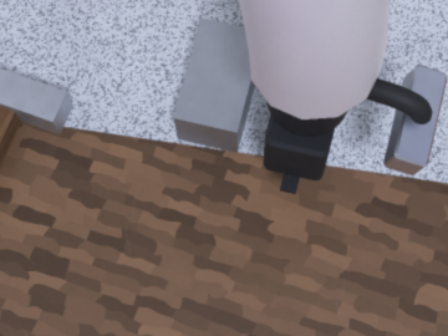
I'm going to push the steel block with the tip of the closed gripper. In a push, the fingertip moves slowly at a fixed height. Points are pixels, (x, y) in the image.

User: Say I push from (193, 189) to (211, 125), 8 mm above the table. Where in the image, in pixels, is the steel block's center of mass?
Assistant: (219, 86)

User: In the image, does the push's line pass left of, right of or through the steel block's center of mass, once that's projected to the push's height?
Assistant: Through it

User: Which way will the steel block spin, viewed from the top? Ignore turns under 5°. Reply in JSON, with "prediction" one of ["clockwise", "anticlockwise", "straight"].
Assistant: {"prediction": "straight"}
